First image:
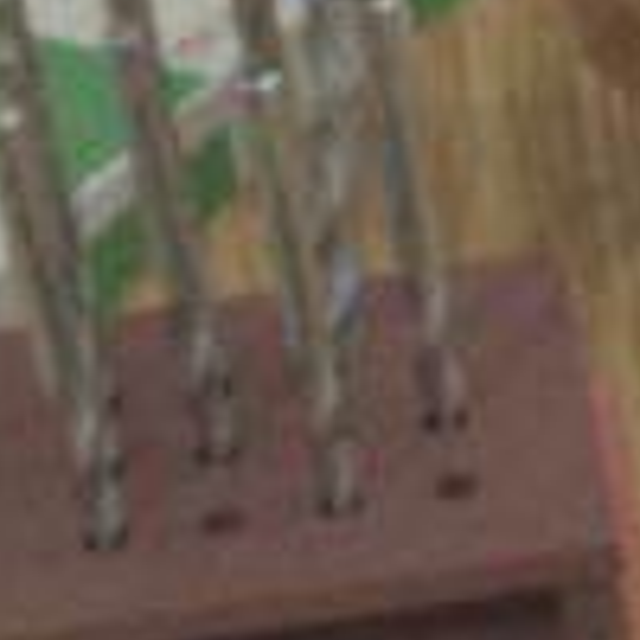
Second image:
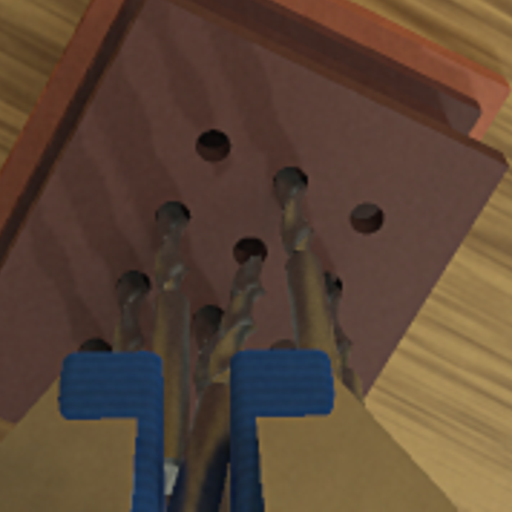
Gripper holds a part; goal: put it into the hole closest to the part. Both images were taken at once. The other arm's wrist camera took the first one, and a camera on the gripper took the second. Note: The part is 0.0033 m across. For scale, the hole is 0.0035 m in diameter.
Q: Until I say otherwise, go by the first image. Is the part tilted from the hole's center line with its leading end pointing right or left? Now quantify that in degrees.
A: 7° left

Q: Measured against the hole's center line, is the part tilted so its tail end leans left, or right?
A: Right

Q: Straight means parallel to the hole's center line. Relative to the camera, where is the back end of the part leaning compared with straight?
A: Away from the camera

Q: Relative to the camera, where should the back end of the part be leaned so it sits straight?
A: Toward the camera

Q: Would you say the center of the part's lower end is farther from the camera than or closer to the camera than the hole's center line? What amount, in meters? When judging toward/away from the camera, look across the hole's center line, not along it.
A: 0.0009 m farther

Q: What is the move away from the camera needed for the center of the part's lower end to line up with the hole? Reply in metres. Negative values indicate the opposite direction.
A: -0.0009

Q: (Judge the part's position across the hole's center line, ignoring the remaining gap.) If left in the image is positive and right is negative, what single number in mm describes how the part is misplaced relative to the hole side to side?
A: -2.0 mm

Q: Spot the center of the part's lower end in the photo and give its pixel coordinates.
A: [342, 353]

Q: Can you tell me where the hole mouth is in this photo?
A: [331, 436]

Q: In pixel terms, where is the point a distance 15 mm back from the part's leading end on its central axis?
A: [331, 160]

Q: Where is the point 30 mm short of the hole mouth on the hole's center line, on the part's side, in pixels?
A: [264, 91]

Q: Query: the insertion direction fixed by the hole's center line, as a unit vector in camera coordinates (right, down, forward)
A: [0.05, 0.74, 0.68]

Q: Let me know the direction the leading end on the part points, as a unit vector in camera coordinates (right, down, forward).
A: [-0.02, 0.87, 0.48]

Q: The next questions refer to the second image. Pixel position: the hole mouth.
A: [249, 252]

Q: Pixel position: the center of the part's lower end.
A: [253, 270]

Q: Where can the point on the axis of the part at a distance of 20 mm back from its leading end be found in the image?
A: [230, 362]

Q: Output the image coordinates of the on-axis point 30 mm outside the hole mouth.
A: [267, 463]

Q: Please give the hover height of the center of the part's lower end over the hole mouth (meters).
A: 0.0067

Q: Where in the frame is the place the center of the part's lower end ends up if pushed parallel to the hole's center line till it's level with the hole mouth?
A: [250, 232]

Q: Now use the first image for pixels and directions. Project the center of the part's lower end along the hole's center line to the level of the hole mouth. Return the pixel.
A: [356, 425]

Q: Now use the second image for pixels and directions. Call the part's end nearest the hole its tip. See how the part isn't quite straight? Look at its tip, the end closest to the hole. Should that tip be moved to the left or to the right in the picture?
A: Left

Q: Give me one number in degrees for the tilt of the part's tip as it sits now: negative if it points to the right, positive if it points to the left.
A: -7°
